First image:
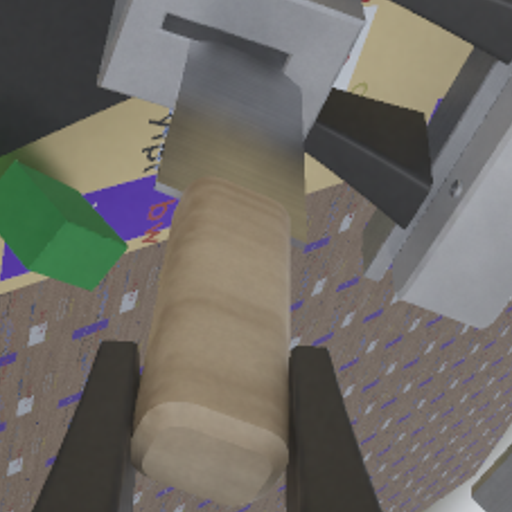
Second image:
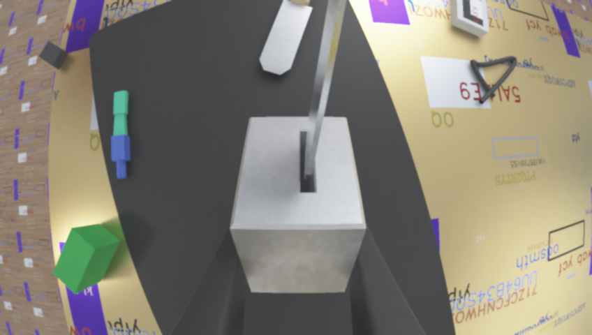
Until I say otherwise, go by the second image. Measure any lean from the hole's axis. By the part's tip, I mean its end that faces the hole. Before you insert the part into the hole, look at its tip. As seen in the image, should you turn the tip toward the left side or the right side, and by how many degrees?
The right side, 7.1 degrees
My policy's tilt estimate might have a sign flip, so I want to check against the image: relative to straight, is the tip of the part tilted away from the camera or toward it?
The tip is tilted toward the camera.
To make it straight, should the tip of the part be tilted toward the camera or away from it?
The tip should be tilted 5.6° away from the camera.
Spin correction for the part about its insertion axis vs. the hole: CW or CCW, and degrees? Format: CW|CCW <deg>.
CCW 2.7
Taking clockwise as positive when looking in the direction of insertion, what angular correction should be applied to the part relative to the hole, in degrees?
-2.7°
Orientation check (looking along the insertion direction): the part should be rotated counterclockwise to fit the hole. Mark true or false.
True
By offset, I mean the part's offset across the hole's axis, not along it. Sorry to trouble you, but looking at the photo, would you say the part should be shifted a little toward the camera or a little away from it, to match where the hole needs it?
away
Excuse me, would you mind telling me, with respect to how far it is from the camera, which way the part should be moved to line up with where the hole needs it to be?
Farther from the camera
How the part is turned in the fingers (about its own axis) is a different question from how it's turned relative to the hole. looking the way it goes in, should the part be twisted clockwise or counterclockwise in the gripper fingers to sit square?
counterclockwise
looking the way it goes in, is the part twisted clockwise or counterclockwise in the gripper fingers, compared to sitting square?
clockwise
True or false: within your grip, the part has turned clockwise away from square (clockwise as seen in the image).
True
